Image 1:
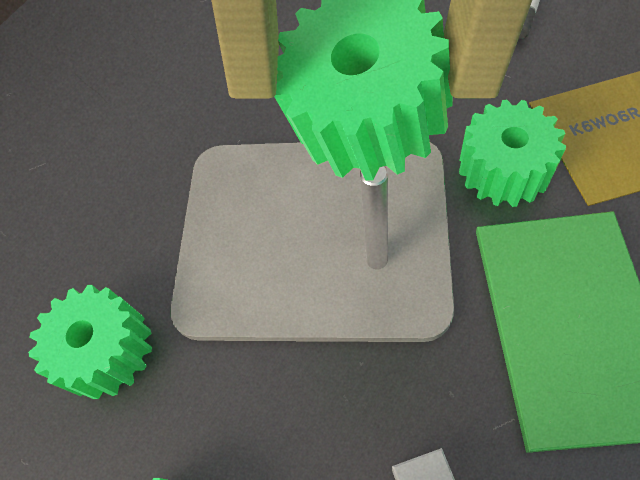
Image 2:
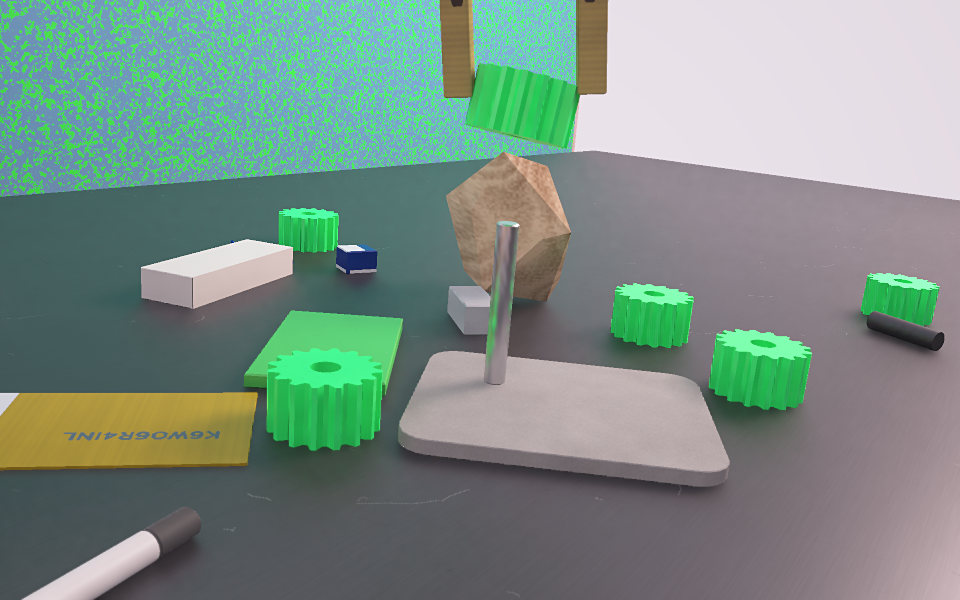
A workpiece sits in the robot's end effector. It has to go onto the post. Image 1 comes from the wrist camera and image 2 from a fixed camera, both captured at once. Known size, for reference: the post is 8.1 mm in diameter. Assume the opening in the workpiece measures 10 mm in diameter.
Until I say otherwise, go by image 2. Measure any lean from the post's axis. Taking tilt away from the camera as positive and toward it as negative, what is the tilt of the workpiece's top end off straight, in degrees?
+6.5°
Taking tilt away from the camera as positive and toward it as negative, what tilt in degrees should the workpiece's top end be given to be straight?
-6.5°
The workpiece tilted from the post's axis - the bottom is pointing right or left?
Left
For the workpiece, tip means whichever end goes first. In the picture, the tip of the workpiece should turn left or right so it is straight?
right
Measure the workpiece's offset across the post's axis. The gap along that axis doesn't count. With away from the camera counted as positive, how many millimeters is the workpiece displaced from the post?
2.2 mm
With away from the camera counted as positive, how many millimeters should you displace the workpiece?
-2.2 mm
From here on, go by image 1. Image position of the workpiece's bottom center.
[372, 109]
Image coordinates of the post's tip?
[373, 172]
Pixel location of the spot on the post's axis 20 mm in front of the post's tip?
[372, 128]
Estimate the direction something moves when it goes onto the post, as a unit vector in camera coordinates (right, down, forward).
[0.11, 0.45, 0.89]
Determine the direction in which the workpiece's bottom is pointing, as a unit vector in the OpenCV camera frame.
[0.26, 0.33, 0.91]
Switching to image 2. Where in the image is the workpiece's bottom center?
[515, 136]
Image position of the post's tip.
[508, 222]
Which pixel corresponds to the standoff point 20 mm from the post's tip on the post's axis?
[513, 166]
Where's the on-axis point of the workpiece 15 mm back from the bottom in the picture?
[526, 93]
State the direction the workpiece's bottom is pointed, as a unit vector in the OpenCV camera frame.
[-0.23, 0.96, 0.15]
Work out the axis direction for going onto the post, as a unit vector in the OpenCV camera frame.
[-0.08, 0.96, 0.26]
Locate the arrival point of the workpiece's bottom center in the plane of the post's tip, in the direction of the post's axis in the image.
[508, 221]
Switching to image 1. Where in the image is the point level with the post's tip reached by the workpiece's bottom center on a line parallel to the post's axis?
[374, 179]
